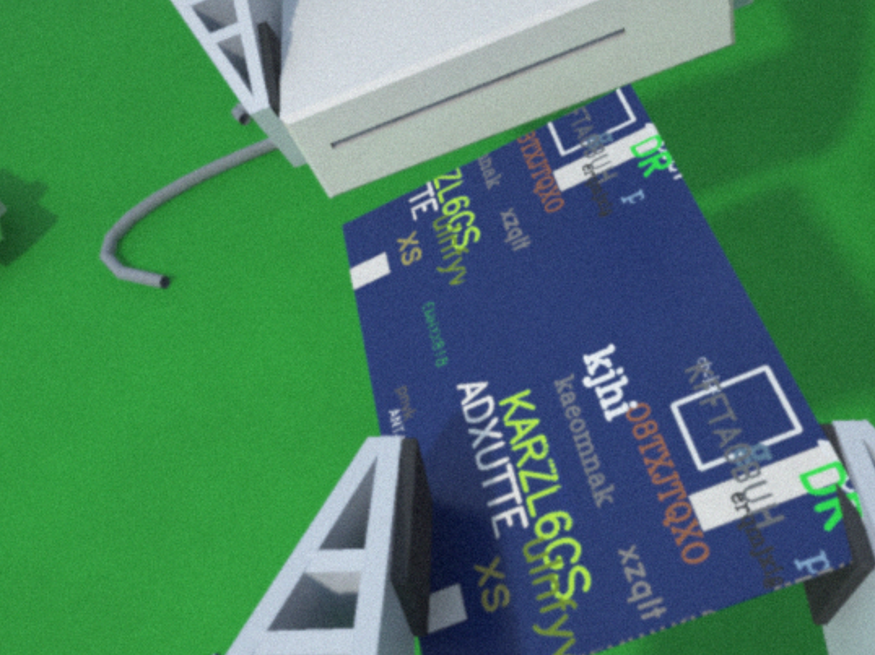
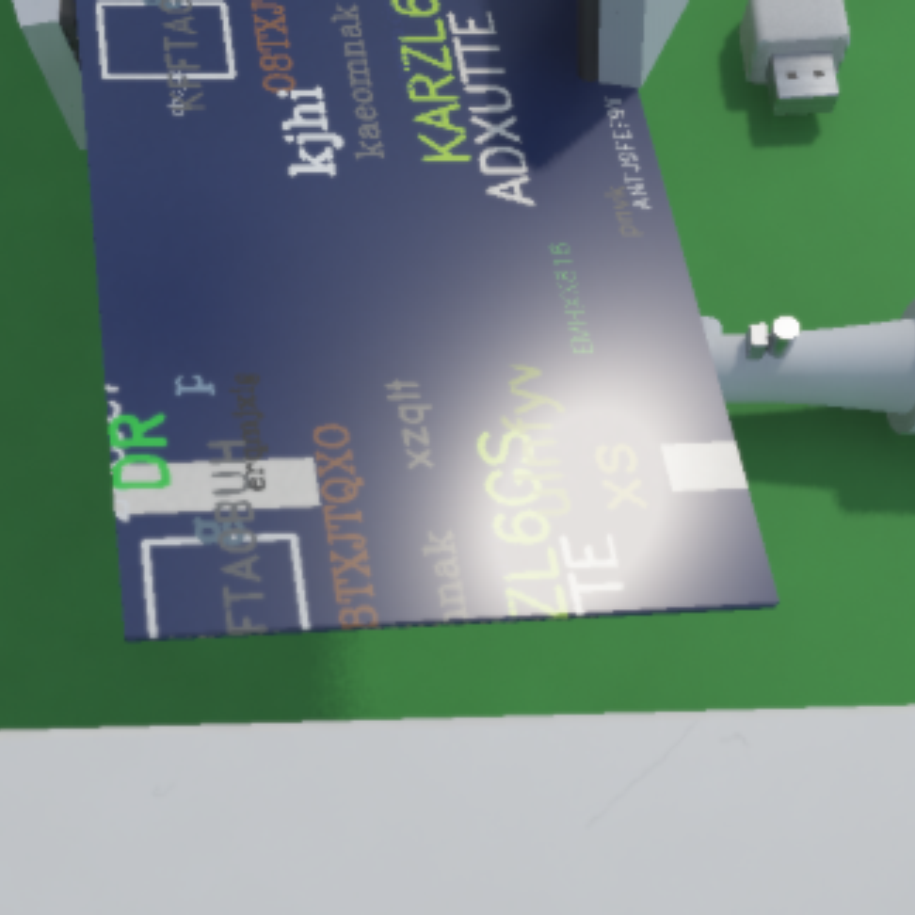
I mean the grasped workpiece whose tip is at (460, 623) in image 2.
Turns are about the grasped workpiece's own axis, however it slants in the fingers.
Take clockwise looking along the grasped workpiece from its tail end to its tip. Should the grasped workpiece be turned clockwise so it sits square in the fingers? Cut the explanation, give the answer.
yes
